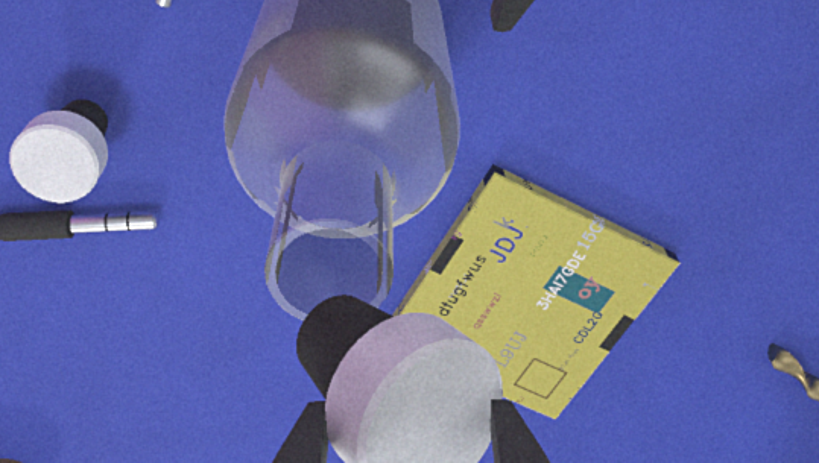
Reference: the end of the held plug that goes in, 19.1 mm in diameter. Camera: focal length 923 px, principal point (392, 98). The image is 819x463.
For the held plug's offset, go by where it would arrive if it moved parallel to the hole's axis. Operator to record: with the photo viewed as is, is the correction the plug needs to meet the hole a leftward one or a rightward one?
Leftward
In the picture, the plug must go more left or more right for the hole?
More left
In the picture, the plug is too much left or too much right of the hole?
Too much right
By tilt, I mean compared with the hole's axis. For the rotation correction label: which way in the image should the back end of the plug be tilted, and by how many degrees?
Left, 31°
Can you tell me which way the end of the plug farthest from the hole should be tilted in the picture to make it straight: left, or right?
Left
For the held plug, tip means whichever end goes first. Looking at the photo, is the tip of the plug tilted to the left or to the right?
To the left.
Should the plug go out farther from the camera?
No
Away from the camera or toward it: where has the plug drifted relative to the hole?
Away from it
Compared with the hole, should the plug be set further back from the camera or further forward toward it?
Further forward
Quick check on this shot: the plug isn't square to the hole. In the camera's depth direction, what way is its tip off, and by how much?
Away from the camera, 13°
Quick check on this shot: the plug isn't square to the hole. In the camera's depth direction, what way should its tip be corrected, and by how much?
Toward the camera, 13°
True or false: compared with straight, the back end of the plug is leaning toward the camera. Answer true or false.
true
